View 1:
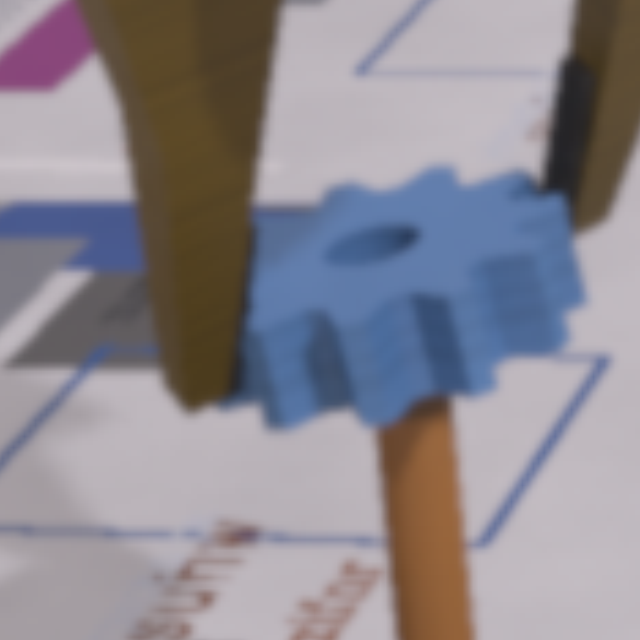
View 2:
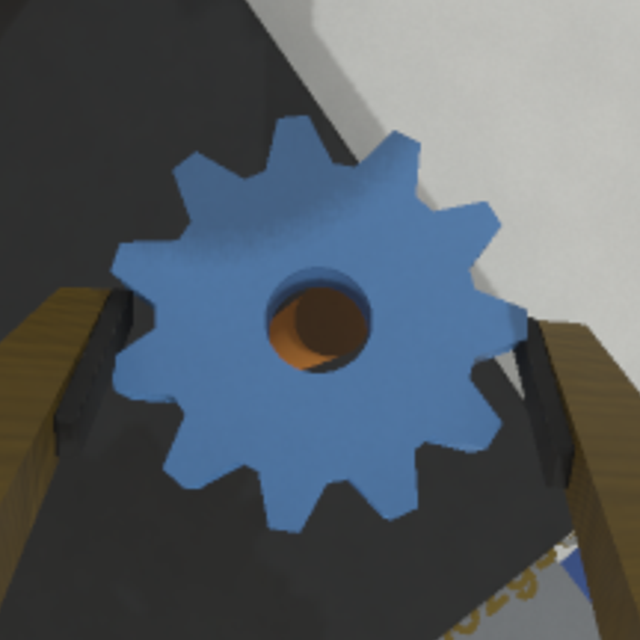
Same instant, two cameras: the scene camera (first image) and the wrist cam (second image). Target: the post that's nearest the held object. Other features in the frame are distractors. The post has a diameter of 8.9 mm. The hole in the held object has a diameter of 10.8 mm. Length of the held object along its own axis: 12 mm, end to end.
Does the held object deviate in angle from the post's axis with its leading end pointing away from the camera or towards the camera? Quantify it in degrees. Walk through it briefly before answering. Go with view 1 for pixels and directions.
If it were straight, the held object would be seen about 70° from end-on
It's seen about 68° from end-on
Its rear end leans 70 - 68 = 2° towards the camera, so its leading end points away from the camera
Final answer: Away, 2 deg
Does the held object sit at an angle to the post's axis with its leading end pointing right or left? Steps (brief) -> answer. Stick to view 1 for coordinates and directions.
Leading end at (397, 344)
10 mm back along its center line: (375, 260)
If it were straight, that would be at (389, 257)
The difference has a component of 13.7 px left
At about 9.27 px/mm, that's 13.7 / 9.27 = 1.5 mm
Its rear end leans asin(1.5 / 10) = 9° that way, so its leading end points right
Final answer: Right
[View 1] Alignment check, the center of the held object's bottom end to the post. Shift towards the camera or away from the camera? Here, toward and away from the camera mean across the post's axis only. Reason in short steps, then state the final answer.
Leading end at (397, 344), post at (412, 404)
Gap along the axis ≈ 8.5 mm
Pushed straight on, it lands at (405, 417)
Its miss has a component of 12.0 px towards the camera
Scale that way ≈ 3.3 px/mm
Offset = 12.0 / 3.3 = 3.6 mm
Final answer: Away
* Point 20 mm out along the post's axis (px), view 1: (395, 232)
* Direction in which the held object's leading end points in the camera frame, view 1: [0.25, 0.94, 0.23]
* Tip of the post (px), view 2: (331, 319)
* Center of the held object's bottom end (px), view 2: (318, 335)
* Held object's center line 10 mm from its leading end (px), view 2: (318, 322)
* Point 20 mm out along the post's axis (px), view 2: (362, 302)
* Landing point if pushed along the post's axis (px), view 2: (307, 340)
